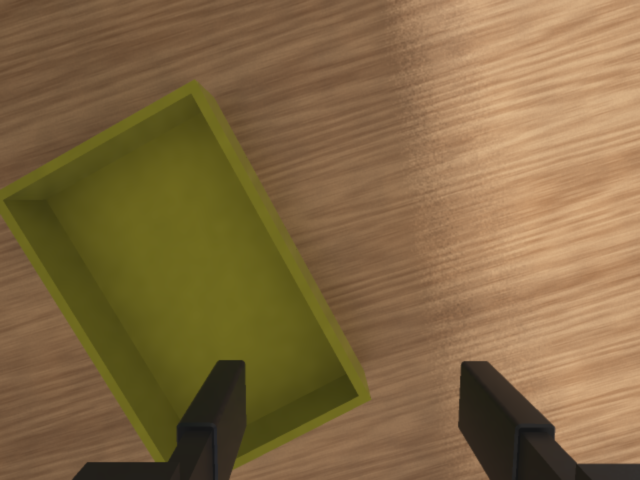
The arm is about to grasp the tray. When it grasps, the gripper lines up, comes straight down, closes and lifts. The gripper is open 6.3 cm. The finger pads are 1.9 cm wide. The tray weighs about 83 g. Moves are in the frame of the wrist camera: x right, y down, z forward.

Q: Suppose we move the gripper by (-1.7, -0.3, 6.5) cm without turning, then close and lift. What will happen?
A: It's held firmly, and lifts cleanly.

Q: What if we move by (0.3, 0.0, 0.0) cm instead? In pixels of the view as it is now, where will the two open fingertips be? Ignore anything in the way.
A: (256, 393) and (468, 394)

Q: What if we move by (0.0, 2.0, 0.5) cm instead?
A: (249, 453) and (453, 453)

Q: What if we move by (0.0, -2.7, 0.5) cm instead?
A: (249, 301) and (453, 302)

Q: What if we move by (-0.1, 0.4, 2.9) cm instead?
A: (259, 375) and (430, 375)

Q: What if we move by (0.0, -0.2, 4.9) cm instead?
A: (267, 343) and (417, 343)

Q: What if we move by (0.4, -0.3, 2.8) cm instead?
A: (272, 356) and (443, 356)
